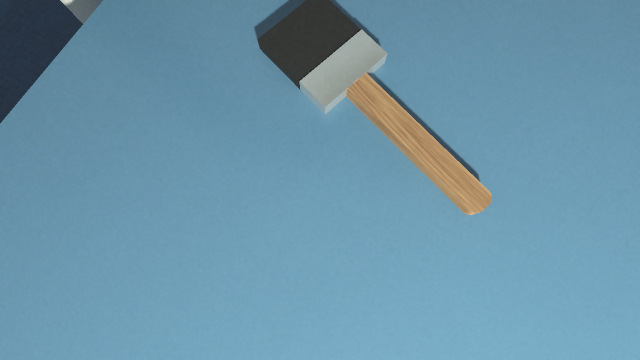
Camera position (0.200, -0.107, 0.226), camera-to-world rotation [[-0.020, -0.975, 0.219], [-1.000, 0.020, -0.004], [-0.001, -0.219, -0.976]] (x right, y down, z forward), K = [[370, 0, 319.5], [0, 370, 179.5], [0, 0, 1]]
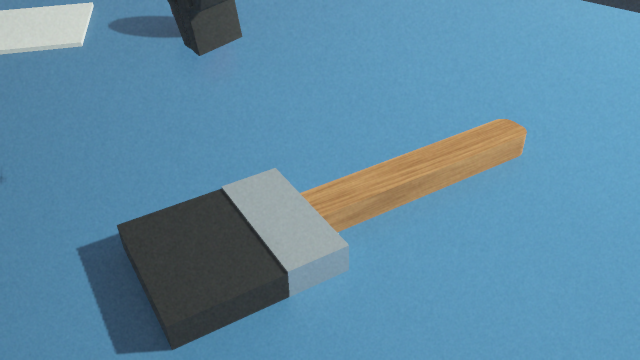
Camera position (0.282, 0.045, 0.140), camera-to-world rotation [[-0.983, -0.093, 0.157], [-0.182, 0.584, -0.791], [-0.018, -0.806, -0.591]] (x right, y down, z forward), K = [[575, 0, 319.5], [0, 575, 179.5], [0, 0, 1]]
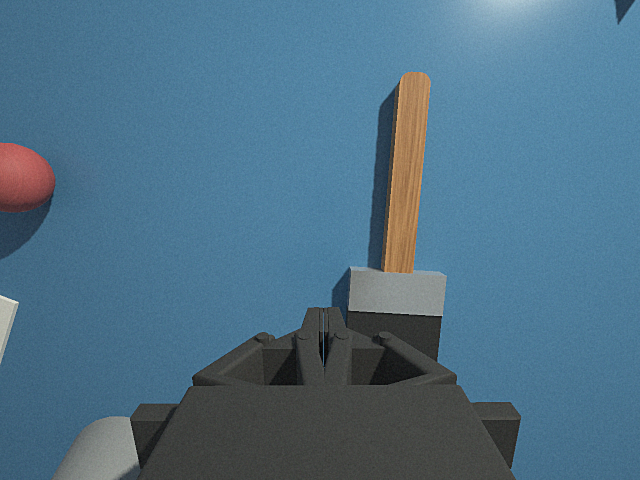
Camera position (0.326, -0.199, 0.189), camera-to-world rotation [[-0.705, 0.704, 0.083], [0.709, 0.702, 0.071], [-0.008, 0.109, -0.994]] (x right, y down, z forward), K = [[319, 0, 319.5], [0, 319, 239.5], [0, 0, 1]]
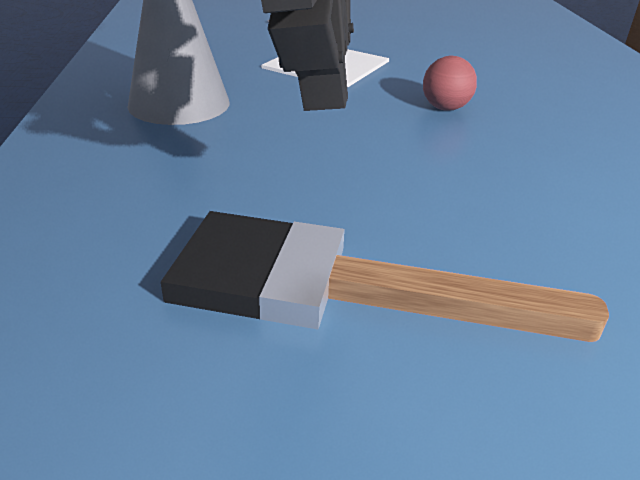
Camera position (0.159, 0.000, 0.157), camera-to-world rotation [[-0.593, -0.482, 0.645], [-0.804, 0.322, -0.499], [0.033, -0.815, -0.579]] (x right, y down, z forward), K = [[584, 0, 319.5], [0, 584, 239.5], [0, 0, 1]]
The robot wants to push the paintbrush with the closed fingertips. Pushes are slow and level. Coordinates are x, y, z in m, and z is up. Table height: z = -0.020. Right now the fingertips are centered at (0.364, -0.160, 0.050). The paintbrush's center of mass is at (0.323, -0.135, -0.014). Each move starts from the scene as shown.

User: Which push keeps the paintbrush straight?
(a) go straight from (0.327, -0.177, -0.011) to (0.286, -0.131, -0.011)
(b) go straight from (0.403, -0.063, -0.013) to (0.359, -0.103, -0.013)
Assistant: (b)
